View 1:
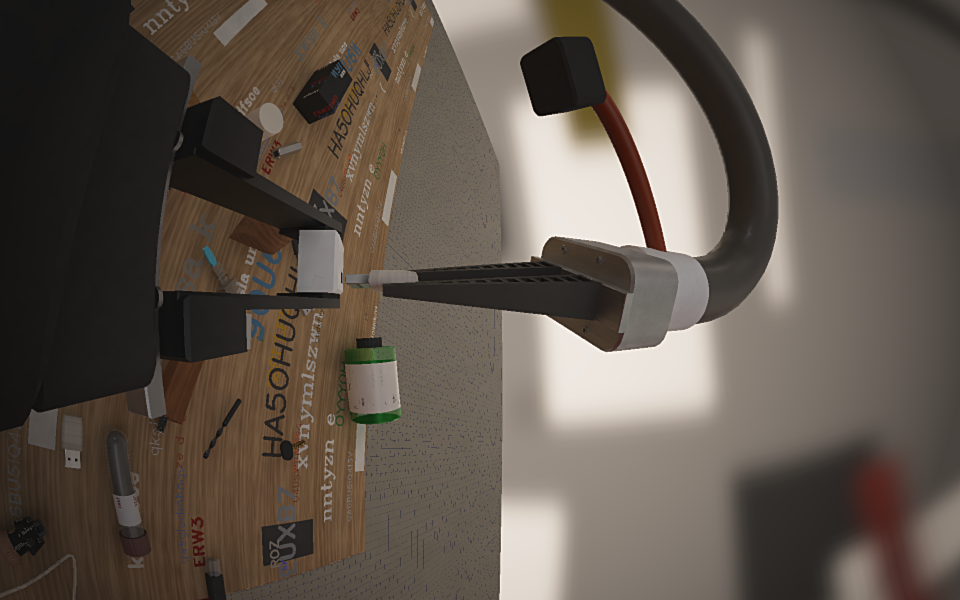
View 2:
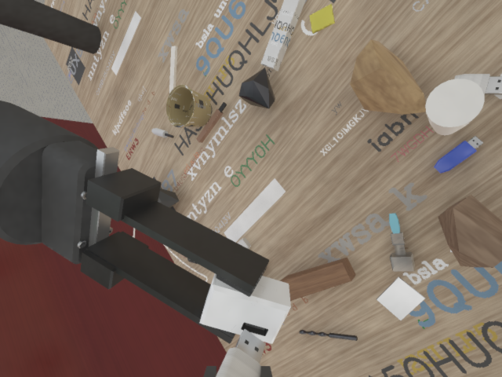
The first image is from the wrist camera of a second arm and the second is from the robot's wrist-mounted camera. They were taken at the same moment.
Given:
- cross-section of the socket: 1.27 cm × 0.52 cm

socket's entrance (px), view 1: [341, 278]
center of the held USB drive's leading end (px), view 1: [349, 281]
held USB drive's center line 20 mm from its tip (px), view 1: [388, 281]
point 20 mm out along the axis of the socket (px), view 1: [382, 278]
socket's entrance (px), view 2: [254, 329]
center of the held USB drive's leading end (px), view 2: [253, 338]
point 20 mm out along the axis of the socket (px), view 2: [252, 370]
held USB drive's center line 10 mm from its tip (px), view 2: [246, 356]
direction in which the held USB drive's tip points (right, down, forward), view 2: [0.31, -0.29, 0.90]
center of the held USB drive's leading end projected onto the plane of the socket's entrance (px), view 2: [253, 331]
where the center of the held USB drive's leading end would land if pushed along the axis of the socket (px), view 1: [341, 281]
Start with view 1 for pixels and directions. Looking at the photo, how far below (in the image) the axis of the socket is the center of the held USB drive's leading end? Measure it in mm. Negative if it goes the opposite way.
1.7
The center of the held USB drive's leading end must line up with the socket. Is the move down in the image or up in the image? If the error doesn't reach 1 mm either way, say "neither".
up
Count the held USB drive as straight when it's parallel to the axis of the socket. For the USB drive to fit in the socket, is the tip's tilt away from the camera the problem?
Yes
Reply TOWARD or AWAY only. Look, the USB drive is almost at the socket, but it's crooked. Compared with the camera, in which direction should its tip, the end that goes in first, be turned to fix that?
TOWARD
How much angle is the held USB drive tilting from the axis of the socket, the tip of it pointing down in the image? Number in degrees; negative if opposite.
1
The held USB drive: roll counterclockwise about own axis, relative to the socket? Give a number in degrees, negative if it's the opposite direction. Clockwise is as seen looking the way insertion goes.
-9
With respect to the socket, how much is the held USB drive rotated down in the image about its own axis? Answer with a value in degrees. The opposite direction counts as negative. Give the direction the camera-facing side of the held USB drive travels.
-9
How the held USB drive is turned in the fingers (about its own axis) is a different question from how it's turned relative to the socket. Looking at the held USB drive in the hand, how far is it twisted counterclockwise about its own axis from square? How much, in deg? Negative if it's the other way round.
-27
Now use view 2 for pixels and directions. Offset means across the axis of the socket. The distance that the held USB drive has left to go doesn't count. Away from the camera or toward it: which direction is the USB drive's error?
Away from the camera.
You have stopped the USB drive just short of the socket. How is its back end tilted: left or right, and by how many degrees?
Left, 15°
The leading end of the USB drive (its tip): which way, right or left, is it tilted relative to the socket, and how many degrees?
Right, 15°
